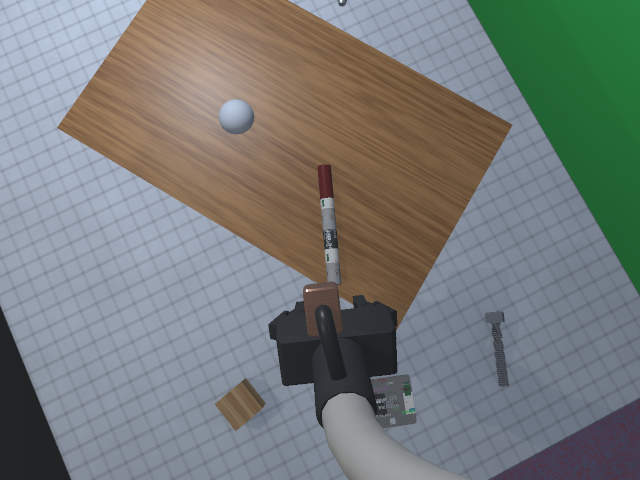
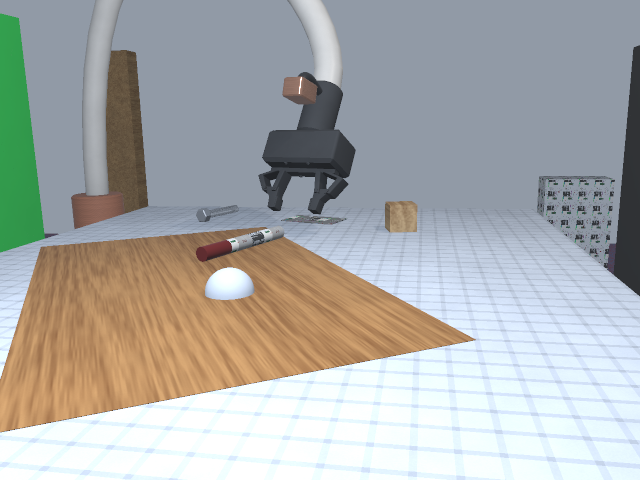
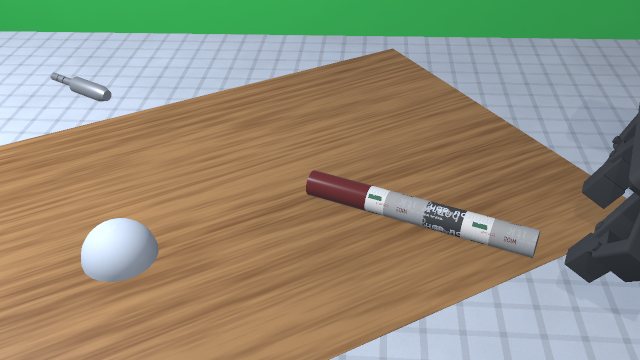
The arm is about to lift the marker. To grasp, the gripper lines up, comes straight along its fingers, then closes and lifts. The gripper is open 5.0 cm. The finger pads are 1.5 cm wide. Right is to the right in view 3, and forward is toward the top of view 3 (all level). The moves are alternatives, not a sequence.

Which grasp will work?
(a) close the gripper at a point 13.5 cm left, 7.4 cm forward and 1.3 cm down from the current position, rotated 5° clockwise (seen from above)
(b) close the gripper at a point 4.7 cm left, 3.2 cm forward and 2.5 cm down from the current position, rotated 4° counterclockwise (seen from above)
(b)

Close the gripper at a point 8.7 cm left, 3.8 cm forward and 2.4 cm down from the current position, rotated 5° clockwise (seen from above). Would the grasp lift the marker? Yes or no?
Yes

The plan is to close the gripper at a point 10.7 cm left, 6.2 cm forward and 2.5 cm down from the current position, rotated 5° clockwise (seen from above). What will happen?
It's held firmly, and lifts cleanly.

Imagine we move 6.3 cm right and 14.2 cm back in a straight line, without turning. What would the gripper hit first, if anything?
The cube

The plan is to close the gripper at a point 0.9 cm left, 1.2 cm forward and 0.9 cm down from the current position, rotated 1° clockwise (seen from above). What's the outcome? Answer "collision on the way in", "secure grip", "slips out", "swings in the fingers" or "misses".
misses

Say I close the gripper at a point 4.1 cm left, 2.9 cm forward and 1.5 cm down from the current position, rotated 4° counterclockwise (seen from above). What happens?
It slips out of the fingers as they lift.

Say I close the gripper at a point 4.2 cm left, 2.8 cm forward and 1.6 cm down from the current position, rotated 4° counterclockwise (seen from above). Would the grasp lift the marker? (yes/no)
no

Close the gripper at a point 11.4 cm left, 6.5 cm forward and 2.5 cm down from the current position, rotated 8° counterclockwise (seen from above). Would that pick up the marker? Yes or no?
Yes

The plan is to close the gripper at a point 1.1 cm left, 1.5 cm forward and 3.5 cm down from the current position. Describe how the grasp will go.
A finger hits the table on the way in.

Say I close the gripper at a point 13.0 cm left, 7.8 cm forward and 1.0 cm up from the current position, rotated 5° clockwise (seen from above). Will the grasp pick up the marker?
No.
